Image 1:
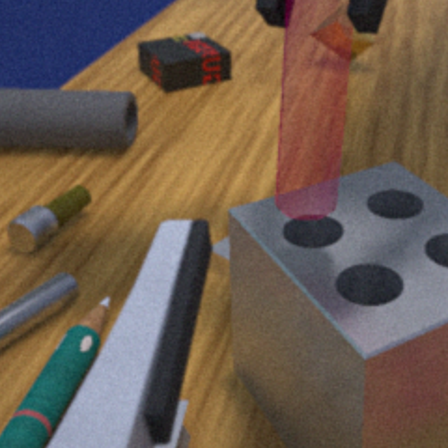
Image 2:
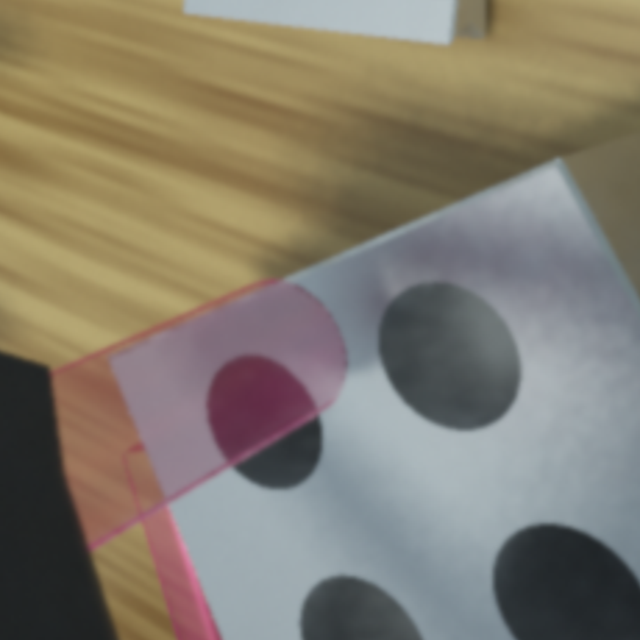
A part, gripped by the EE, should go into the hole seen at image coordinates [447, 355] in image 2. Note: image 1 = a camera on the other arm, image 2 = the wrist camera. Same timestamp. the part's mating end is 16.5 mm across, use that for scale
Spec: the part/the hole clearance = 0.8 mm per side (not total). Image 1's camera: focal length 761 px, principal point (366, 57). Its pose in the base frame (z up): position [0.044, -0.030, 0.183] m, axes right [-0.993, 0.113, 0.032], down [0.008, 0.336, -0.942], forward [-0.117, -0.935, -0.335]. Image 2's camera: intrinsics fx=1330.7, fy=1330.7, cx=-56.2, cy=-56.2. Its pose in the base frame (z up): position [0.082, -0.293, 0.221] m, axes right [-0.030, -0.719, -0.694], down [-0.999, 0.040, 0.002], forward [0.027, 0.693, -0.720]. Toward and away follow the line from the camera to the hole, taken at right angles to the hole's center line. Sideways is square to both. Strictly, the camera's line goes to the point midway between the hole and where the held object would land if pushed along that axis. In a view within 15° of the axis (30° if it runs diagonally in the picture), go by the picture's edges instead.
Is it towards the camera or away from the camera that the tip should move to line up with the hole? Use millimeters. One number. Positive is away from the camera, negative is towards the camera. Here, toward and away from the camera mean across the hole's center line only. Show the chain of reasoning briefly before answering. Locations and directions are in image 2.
Image 2: tip at (288, 345), hole at (447, 355)
Image 1: tip at (305, 205), hole at (313, 230)
Let g be the gap along the axis, d the offset away from image 2's camera, and s the offset downward in image 2
s ≈ -8.8 mm
In image 2 it looks 15.3 mm out along the axis: 0.47 g + 0.88 d + 0.05 s = 15.3
In image 1 it looks 6.7 mm out along the axis: 0.84 g - 0.44 d + 0.3 s = 6.7
Solving: g = 16.0 mm, d = 9.3 mm
=> -9.3

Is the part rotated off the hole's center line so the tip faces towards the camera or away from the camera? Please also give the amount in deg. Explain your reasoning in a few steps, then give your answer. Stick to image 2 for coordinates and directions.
Tip at (288, 345)
30 mm back along its center line: (137, 422)
If it were straight, that would be at (143, 407)
The difference has a component of 11.6 px away from the camera
At about 7.33 px/mm, that's 11.6 / 7.33 = 1.6 mm
Its tail end leans asin(1.6 / 30) = 3° that way, so its tip points towards the camera
=> 3 deg towards

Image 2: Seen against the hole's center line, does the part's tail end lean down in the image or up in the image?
Down
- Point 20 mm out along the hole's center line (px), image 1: (313, 169)
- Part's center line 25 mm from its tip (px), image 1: (312, 120)
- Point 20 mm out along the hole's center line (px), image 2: (371, 395)
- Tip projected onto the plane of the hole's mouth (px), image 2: (351, 318)
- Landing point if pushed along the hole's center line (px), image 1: (305, 256)
